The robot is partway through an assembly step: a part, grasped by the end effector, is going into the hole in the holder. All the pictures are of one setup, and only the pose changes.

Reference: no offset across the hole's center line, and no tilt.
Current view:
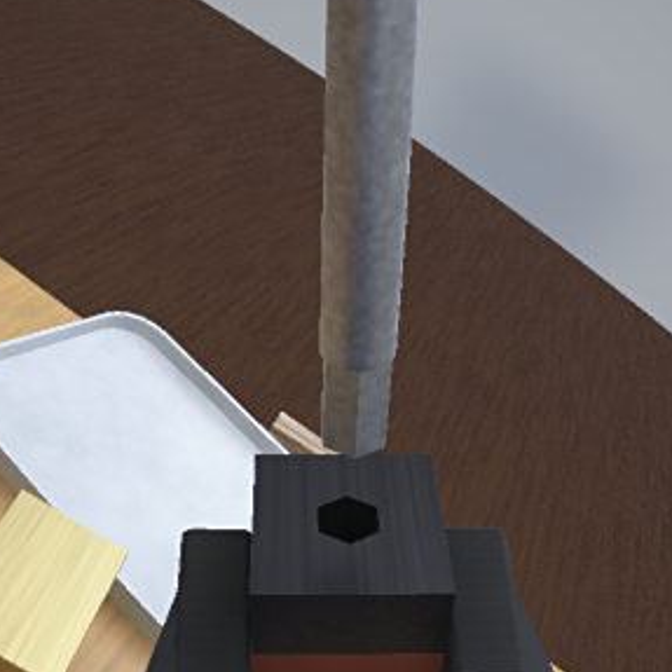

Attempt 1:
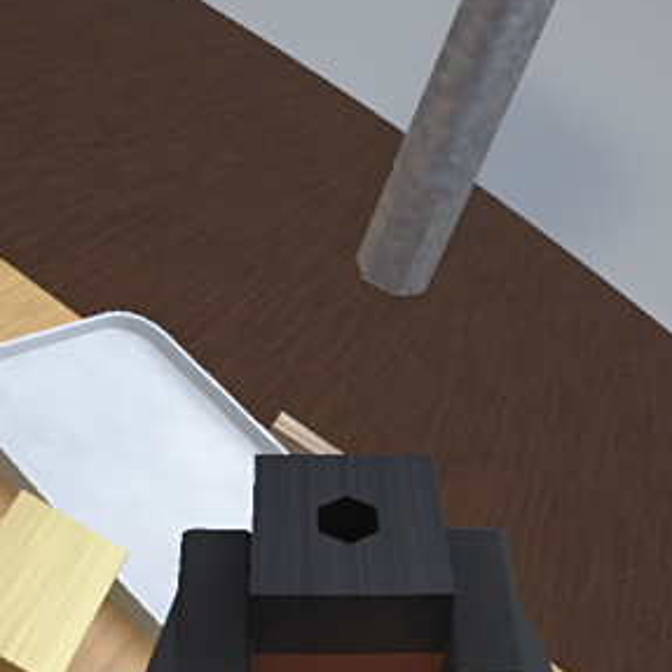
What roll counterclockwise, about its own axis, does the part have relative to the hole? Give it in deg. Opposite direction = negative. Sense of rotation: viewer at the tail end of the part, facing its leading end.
7

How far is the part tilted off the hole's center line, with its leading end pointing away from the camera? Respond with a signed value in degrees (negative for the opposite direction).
-3

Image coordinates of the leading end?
[388, 278]

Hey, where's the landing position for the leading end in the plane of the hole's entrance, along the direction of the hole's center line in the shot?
[372, 499]

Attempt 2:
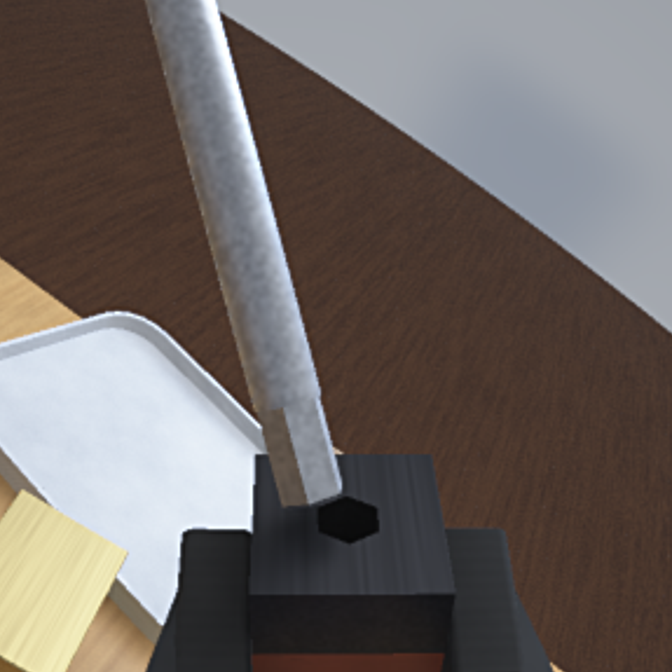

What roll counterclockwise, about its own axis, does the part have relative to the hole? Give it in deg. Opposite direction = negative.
-4

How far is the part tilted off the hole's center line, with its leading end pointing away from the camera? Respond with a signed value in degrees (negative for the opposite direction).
-30

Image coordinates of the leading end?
[313, 500]

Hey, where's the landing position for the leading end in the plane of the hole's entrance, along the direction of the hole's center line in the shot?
[313, 518]

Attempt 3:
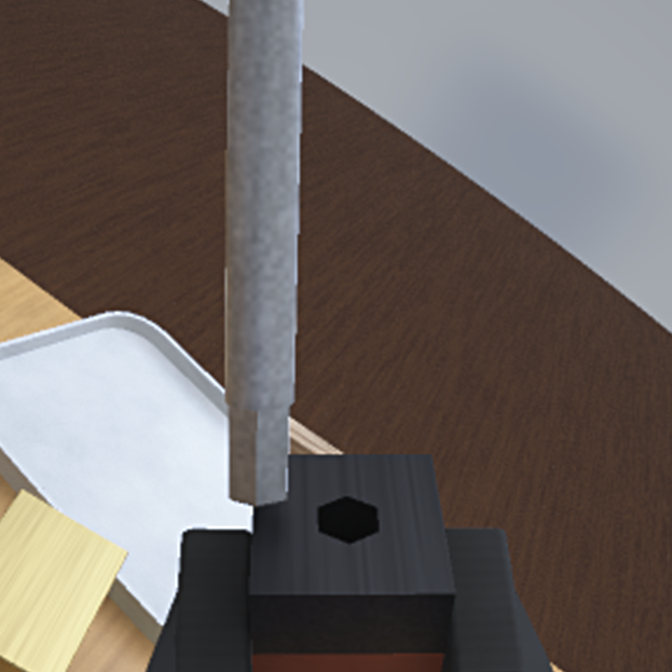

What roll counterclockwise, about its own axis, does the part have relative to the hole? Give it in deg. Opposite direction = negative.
-2

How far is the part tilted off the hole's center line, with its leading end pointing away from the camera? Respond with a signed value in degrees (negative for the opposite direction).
-20

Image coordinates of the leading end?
[258, 496]

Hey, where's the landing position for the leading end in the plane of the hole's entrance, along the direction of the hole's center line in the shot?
[258, 511]

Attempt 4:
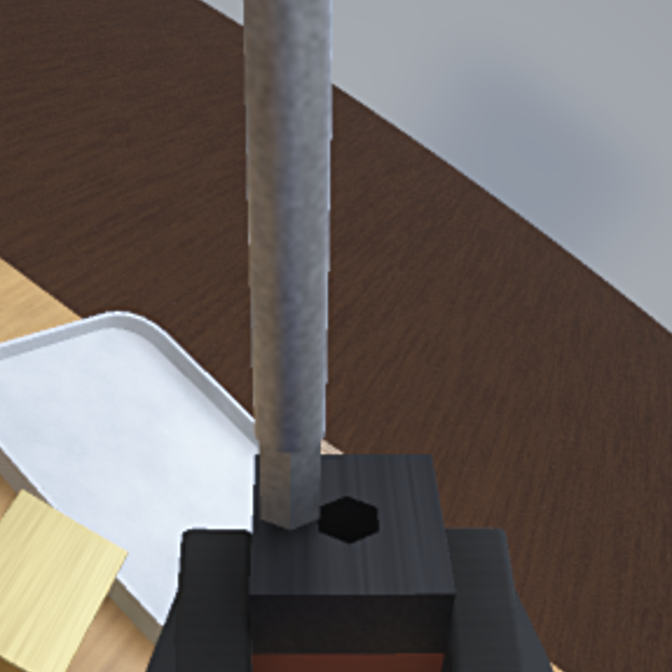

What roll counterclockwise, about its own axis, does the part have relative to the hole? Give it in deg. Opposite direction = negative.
1

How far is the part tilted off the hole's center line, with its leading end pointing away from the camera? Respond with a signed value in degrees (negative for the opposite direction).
-2

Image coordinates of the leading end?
[289, 510]

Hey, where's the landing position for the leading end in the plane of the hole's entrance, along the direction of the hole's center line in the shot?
[289, 512]

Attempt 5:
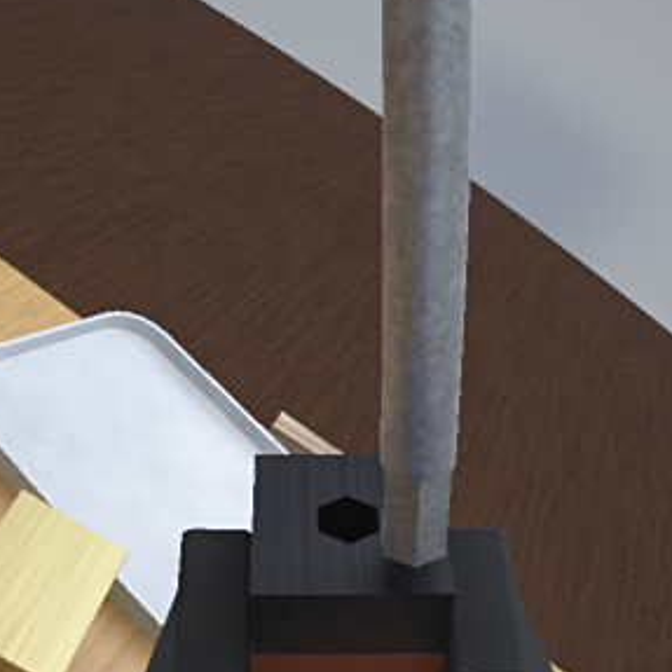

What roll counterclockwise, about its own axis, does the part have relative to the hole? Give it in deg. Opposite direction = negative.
-3

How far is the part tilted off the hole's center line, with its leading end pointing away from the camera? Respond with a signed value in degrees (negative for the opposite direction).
-7

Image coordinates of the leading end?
[413, 548]

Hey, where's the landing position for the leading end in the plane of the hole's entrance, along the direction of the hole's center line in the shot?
[411, 562]

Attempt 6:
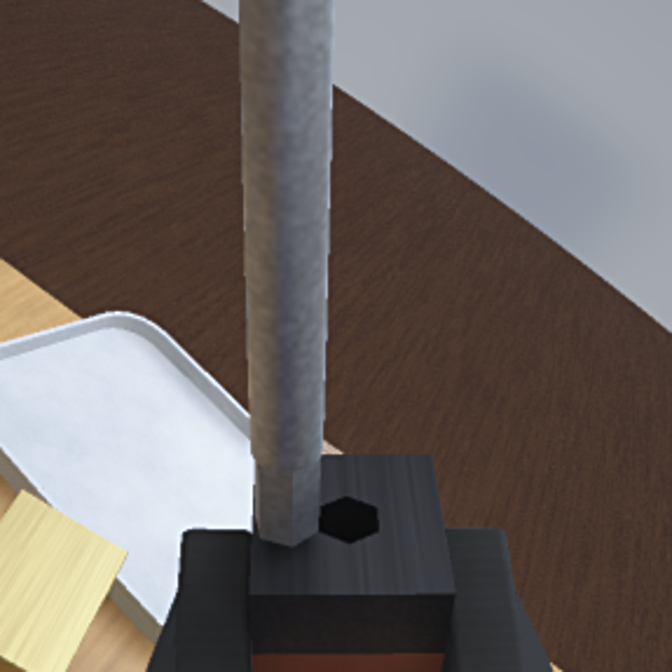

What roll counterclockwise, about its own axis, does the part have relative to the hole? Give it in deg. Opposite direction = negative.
9

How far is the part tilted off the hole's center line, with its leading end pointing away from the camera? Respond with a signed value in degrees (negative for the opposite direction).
0

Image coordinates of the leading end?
[286, 526]

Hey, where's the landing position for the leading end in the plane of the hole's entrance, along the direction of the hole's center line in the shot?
[286, 529]
